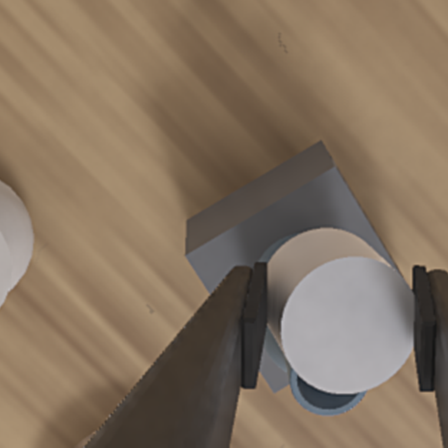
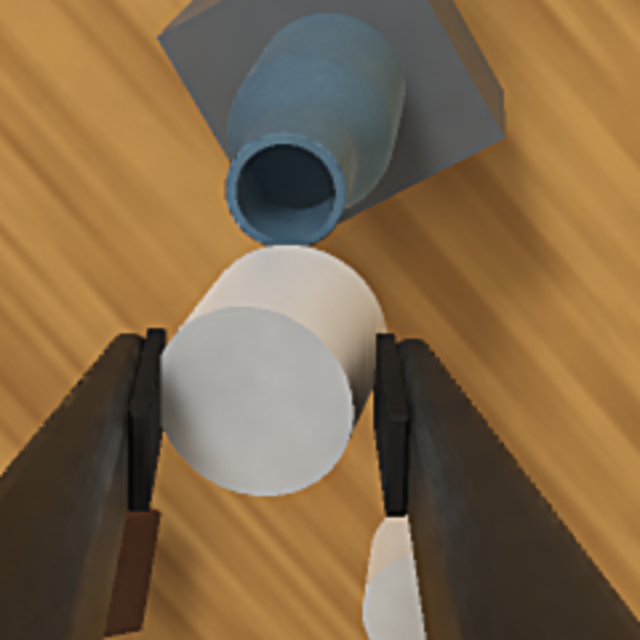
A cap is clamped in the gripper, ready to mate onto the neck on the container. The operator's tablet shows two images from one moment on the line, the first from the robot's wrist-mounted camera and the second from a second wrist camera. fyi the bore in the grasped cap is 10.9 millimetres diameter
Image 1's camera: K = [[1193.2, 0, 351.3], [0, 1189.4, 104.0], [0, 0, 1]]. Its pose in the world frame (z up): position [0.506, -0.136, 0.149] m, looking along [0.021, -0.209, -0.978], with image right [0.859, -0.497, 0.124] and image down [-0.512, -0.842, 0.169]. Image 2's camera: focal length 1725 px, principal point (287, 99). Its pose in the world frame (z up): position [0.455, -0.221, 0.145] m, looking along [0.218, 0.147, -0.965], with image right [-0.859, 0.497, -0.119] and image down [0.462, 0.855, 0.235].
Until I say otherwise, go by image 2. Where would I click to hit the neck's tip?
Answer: (285, 192)
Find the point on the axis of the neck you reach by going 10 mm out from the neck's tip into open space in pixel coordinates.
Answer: (269, 230)
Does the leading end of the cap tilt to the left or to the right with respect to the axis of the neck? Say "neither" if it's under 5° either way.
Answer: right
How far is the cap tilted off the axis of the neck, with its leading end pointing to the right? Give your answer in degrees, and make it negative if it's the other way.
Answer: 6
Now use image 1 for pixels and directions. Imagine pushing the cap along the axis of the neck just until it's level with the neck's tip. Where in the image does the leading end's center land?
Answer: (321, 287)
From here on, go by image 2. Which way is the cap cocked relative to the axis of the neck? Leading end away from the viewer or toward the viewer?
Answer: toward
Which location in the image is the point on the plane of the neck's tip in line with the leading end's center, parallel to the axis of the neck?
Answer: (297, 327)
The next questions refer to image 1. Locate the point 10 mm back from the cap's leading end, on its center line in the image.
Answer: (342, 315)
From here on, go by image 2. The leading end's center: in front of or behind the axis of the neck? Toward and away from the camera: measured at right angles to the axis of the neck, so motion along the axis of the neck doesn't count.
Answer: behind
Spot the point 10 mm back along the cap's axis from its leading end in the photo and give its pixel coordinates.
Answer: (264, 382)
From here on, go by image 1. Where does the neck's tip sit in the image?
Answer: (330, 378)
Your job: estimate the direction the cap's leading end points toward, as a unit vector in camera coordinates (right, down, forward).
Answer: [-0.25, -0.13, 0.96]
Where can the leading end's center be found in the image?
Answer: (322, 290)
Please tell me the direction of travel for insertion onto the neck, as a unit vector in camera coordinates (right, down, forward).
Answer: [-0.12, -0.17, 0.98]
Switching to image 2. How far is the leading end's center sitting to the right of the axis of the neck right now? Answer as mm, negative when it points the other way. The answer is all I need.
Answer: 4.7
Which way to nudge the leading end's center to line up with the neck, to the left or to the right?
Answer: left
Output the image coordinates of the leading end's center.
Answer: (295, 332)
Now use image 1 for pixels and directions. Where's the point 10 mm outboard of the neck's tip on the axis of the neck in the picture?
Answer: (339, 412)
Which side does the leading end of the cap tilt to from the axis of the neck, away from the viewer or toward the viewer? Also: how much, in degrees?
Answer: 0°
